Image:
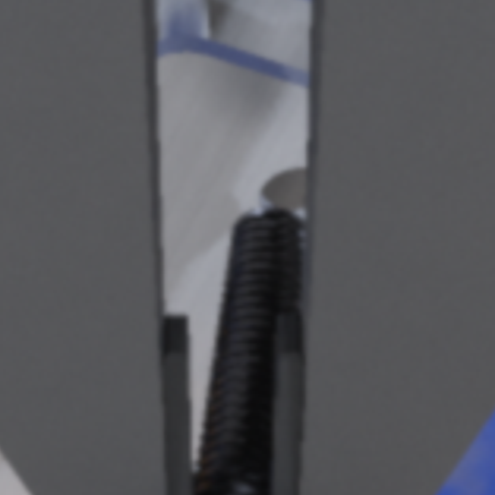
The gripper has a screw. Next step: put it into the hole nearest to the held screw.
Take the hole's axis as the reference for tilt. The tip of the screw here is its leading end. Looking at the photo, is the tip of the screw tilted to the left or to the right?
To the right.
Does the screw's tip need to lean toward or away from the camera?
It needs to lean away from the camera.
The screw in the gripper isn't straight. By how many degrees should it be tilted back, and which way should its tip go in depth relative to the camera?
3°, tip away from the camera
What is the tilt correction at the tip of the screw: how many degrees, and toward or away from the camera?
3° away from the camera
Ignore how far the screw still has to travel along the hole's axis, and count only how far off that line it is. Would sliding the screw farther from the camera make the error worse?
No
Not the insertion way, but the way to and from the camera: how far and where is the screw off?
5.9 mm too close to the camera
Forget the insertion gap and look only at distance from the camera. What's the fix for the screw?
Move it away from the camera.
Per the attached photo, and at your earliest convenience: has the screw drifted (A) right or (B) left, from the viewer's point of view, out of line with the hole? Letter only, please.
B
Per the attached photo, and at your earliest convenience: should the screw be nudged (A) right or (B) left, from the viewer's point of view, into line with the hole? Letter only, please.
A
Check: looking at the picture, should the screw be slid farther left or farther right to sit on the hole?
Farther right
